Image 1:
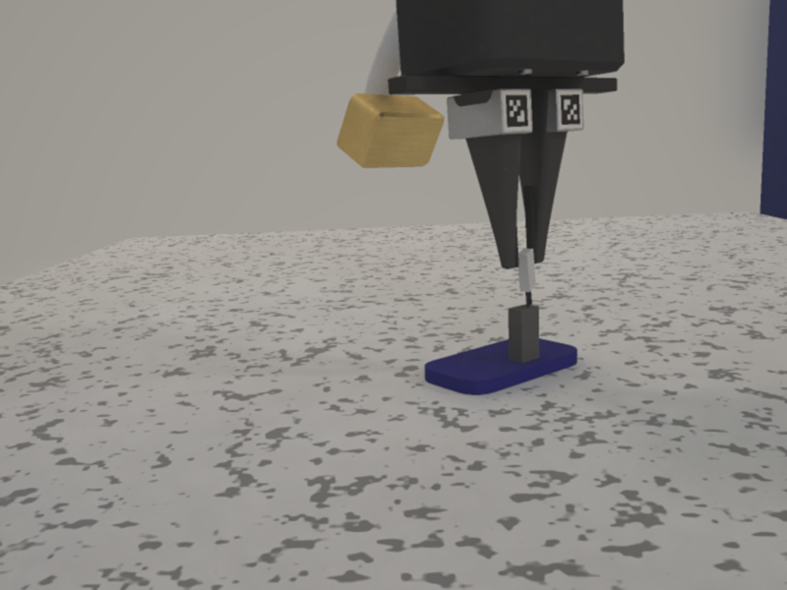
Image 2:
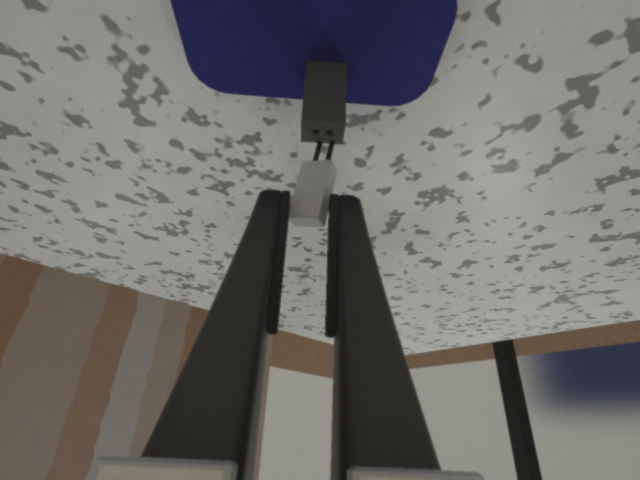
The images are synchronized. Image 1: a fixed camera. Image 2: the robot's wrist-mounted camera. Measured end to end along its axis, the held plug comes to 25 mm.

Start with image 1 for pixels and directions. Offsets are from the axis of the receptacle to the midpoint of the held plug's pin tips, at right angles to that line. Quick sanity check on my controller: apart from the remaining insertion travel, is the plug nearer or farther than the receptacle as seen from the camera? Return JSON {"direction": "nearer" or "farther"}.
{"direction": "nearer"}
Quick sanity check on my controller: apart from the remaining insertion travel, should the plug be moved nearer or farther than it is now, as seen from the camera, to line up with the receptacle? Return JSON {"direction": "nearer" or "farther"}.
{"direction": "farther"}
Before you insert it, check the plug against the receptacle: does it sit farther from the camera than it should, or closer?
Closer
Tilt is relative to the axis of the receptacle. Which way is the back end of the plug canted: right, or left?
It's canted left.
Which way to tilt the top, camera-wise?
Away from the camera.
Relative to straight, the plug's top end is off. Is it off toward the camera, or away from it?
toward
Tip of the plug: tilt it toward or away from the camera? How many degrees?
Toward, 9°
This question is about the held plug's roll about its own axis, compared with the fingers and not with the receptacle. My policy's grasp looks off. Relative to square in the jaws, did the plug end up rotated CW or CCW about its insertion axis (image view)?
CCW
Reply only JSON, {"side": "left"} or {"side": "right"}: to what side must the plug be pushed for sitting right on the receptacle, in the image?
{"side": "left"}
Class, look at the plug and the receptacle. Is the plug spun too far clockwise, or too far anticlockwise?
anticlockwise
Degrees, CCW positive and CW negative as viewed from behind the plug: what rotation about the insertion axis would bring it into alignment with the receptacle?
-23°
